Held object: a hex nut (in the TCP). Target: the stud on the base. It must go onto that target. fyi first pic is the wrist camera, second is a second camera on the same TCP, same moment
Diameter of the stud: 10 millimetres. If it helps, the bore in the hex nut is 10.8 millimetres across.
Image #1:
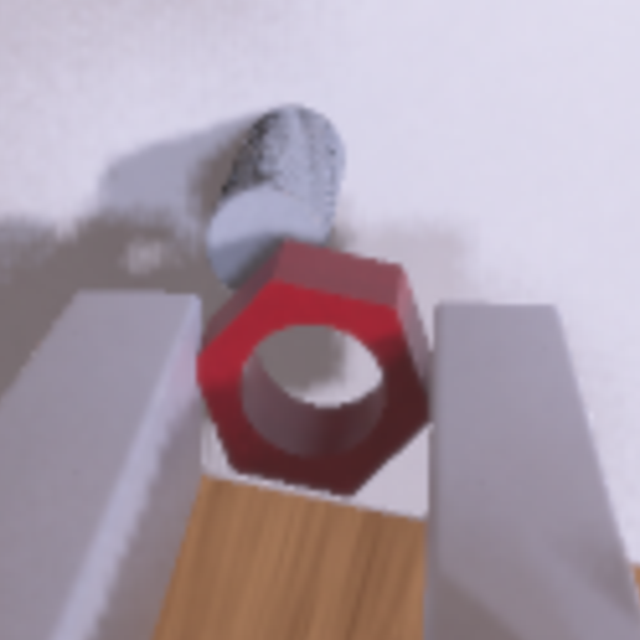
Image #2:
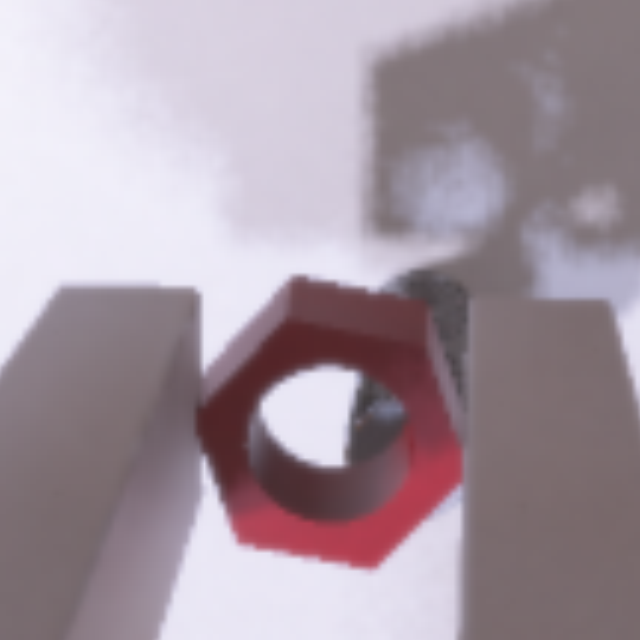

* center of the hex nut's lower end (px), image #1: (324, 343)
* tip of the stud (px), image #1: (264, 246)
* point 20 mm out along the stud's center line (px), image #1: (232, 346)
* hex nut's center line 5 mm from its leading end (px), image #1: (317, 370)
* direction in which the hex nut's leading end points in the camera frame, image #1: [0.05, -0.27, 0.96]
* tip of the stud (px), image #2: (410, 462)
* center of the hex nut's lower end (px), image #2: (336, 393)
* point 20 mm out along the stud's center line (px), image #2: (397, 612)
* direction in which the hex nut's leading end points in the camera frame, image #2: [-0.03, -0.23, 0.97]
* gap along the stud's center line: 3 mm
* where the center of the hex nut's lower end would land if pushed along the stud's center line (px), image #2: (340, 373)
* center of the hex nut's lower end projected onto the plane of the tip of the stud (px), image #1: (328, 326)
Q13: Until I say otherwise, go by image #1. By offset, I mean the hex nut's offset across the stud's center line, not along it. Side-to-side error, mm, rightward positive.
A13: 7 mm
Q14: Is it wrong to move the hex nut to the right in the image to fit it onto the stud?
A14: Yes
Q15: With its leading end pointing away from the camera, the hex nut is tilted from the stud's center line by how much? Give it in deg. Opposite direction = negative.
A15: -2
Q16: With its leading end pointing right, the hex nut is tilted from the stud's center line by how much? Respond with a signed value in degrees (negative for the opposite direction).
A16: 2
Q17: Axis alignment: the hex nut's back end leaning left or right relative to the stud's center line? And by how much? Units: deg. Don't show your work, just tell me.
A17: left, 2°
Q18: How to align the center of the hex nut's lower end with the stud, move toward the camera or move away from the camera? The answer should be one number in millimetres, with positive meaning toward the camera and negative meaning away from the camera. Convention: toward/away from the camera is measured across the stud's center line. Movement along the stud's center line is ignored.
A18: 5
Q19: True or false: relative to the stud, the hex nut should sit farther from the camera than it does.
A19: False
